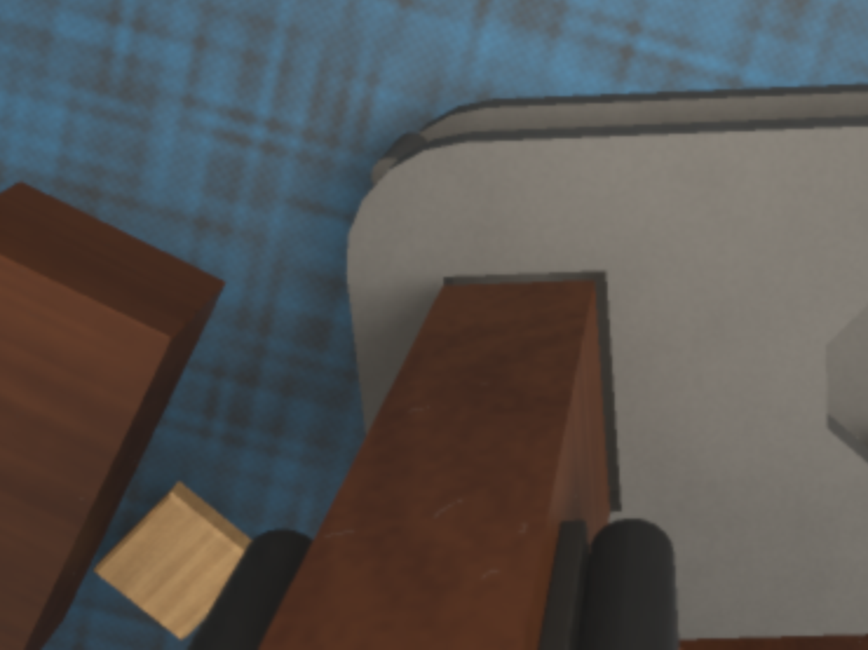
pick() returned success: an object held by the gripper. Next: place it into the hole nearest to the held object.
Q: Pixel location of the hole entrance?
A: (534, 397)
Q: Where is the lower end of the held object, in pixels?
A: (528, 400)
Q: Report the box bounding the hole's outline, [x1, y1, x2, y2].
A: [443, 270, 621, 516]
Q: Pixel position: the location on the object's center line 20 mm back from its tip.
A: (504, 492)
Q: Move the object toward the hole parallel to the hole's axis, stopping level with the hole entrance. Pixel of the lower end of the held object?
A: (530, 392)
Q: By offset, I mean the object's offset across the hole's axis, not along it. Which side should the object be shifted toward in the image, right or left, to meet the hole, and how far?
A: Right, 0.6 mm
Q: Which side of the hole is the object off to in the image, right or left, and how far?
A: Left, 0.6 mm
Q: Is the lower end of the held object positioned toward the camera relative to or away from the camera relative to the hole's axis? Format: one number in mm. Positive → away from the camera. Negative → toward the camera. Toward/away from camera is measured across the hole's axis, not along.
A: -0.5
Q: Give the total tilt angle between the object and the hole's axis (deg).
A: 0
